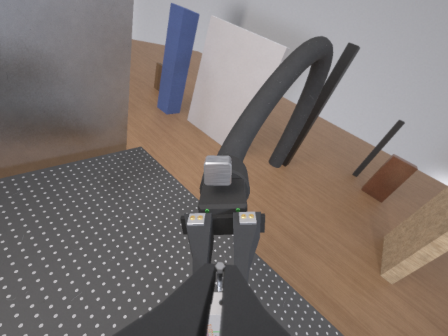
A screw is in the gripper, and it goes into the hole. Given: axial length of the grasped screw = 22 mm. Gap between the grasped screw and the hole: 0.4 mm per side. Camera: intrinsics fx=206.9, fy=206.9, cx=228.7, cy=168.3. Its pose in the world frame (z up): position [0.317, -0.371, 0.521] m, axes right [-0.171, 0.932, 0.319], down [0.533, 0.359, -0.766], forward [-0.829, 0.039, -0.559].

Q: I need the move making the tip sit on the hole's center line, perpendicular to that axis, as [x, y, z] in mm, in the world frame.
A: [-1.9, -0.2, 0.0]

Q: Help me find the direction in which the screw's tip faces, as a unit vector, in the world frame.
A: [0.04, 0.29, -0.96]

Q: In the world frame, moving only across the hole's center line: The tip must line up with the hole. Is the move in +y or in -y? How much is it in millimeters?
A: -y, 0.2 mm

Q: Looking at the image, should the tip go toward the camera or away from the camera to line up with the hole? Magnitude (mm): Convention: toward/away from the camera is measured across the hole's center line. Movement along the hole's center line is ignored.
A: away, 1.9 mm

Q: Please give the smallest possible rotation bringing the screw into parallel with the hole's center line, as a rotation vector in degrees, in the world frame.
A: [4, 3, 1]
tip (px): [219, 289]
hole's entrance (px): [221, 302]
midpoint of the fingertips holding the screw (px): [220, 272]
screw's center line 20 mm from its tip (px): [220, 268]
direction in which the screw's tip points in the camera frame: [-0.04, 0.86, 0.51]
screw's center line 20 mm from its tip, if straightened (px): [216, 269]
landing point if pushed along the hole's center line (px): [221, 305]
